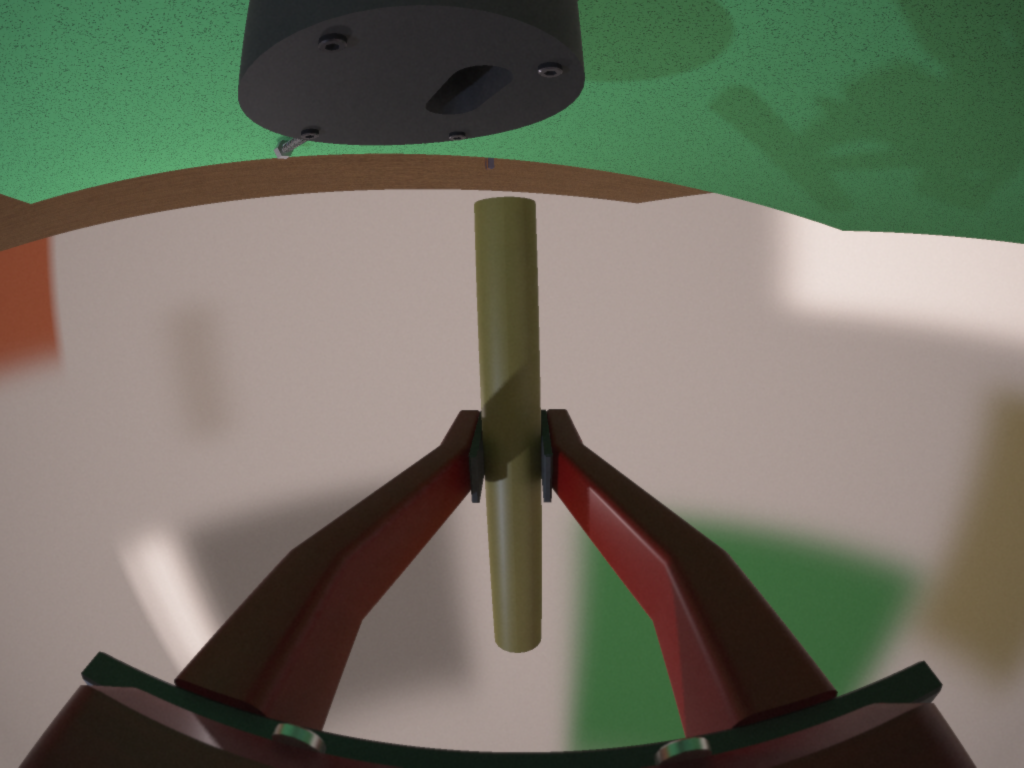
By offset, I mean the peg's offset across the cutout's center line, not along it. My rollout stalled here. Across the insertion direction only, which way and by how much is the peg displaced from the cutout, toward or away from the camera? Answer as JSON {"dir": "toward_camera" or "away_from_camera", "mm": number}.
{"dir": "away_from_camera", "mm": 5.1}
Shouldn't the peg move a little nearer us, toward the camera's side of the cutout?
Yes
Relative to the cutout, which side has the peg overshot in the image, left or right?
Right
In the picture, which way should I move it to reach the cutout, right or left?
left
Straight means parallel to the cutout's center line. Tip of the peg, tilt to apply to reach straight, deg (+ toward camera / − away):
3°
